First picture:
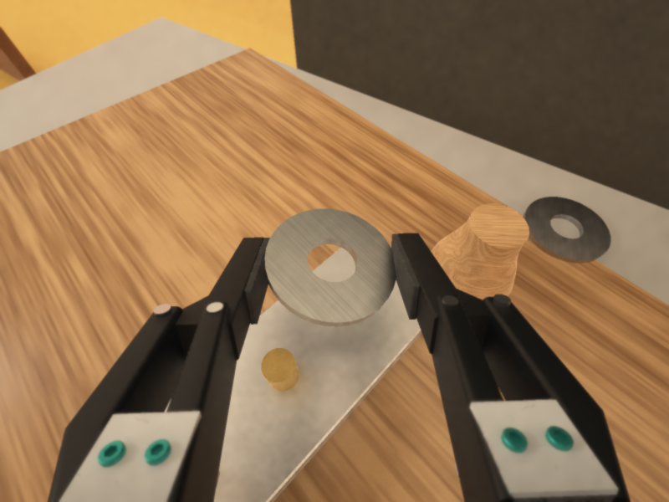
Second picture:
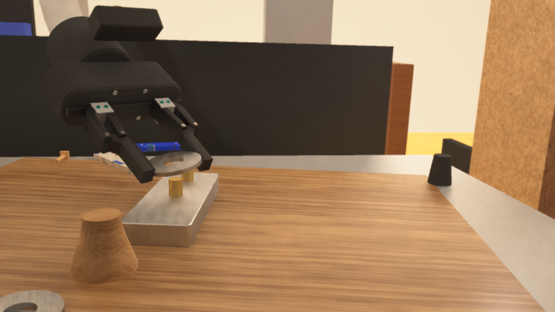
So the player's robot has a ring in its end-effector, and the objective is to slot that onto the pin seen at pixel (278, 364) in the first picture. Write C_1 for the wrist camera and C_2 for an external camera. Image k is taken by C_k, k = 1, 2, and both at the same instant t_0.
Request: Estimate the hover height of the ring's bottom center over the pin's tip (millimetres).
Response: 25.3 mm

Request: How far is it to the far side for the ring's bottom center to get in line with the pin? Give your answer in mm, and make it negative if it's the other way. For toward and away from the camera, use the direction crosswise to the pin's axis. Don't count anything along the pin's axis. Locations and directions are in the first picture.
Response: -27.7

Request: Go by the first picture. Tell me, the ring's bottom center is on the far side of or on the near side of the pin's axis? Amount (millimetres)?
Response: far side, 27.7 mm

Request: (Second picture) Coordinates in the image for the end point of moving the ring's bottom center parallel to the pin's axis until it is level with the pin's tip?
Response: (174, 190)

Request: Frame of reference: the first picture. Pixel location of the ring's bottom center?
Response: (330, 264)

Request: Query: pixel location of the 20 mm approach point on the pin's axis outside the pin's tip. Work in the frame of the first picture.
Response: (270, 350)

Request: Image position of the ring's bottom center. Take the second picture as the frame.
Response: (173, 165)

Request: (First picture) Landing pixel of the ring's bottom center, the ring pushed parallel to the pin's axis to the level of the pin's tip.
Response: (331, 291)

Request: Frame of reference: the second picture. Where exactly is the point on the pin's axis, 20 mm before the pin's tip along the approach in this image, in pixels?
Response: (175, 160)

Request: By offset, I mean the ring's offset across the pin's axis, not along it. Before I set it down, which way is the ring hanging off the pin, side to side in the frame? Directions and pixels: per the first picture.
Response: Right

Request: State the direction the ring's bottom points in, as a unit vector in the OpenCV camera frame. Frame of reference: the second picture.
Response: [0.10, 0.93, 0.36]

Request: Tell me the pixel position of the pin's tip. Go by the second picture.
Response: (175, 178)

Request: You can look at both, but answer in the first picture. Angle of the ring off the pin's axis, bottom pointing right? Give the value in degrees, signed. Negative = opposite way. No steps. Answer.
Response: -10.1

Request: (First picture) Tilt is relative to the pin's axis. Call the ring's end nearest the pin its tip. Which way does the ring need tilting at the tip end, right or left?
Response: Right

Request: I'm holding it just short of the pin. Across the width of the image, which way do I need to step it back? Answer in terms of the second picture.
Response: To the right.

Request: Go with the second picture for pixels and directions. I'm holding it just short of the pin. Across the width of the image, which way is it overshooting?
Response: To the left.

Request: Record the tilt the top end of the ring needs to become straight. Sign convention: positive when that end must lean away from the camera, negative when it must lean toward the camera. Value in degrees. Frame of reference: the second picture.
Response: 5.9°

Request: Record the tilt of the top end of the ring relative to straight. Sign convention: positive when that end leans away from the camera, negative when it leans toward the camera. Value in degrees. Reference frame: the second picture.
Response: -5.9°

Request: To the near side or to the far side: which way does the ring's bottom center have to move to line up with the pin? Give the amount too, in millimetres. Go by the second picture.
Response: far side, 41.1 mm

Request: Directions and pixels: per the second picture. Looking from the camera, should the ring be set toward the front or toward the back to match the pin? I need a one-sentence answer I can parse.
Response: It should be set toward the back.
